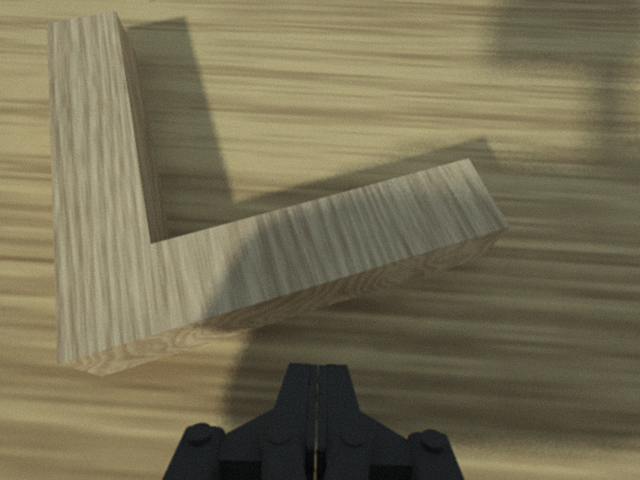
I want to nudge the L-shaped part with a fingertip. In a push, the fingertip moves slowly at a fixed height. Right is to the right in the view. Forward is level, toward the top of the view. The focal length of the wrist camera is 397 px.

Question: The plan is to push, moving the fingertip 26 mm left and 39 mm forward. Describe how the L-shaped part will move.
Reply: It slides along with almost no turn.

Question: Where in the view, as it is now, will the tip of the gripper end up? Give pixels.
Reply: (232, 251)

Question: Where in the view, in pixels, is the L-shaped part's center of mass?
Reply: (199, 201)

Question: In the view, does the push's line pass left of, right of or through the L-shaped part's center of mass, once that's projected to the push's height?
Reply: Through it

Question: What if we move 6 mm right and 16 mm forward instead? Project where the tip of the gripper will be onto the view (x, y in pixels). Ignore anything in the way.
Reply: (340, 328)

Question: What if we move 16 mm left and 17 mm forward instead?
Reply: (261, 322)

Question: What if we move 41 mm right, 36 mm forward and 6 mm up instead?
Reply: (459, 253)

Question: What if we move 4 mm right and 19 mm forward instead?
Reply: (331, 315)

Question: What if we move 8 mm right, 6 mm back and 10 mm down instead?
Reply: (347, 414)

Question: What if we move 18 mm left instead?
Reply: (247, 386)
